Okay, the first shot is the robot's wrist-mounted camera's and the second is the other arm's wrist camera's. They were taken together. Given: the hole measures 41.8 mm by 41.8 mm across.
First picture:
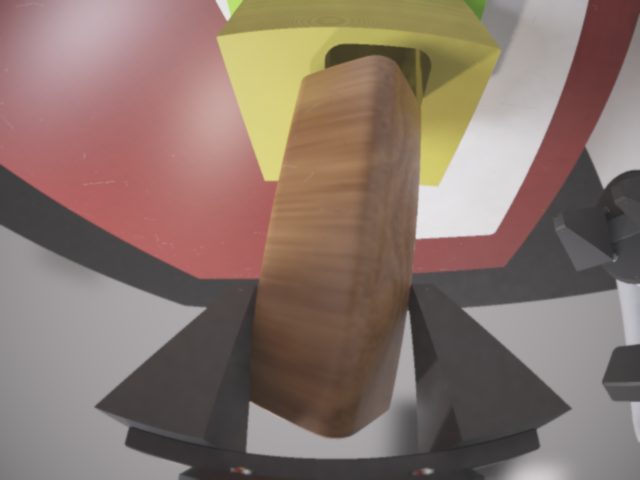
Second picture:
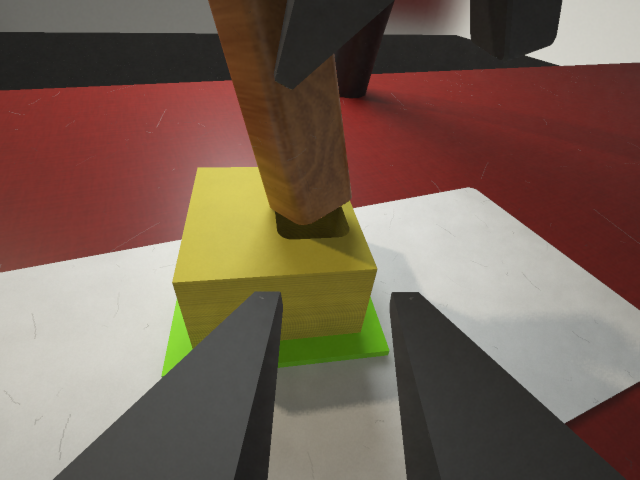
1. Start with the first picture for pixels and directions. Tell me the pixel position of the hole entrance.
x=376, y=87
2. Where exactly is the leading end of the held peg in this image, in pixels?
x=363, y=95
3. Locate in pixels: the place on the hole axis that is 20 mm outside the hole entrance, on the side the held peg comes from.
x=379, y=119
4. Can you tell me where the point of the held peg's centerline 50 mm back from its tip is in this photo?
x=348, y=214
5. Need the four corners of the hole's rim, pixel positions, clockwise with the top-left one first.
x=323, y=43, x=435, y=51, x=415, y=125, x=326, y=121
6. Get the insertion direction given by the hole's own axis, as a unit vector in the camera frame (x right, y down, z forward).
[0.06, -0.92, 0.39]
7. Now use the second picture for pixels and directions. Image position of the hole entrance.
x=310, y=215
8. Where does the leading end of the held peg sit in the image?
x=310, y=202
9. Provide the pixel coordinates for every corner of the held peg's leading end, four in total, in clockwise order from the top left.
x=267, y=206, x=315, y=180, x=355, y=197, x=304, y=228
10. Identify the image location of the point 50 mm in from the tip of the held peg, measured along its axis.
x=292, y=118
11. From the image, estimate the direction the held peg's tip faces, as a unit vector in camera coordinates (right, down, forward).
[0.16, 0.79, 0.59]
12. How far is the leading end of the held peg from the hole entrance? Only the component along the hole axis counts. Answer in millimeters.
6.1 mm
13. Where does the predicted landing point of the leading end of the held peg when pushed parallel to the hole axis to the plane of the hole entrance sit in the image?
x=309, y=210
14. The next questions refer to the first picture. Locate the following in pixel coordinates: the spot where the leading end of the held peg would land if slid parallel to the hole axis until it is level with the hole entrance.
x=362, y=86
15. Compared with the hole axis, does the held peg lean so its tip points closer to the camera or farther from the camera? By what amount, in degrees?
closer, 12.2 degrees
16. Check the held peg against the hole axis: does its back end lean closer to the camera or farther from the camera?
farther
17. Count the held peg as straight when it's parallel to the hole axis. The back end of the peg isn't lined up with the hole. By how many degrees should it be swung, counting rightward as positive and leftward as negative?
+7.6°
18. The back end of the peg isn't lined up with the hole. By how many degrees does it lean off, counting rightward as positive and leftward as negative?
-7.6°
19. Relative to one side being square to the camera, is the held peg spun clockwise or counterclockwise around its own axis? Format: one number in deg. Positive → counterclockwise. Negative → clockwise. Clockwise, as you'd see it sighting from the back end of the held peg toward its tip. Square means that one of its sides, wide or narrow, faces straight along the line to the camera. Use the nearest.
30.9
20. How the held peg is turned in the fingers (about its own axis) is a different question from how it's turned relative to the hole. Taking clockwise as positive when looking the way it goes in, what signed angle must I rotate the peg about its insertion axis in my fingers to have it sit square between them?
31.5°
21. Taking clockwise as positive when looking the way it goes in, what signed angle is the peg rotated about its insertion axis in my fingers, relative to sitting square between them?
-31.5°
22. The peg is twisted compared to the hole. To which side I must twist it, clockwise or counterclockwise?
Clockwise
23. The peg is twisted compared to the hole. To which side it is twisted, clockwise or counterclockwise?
Counterclockwise
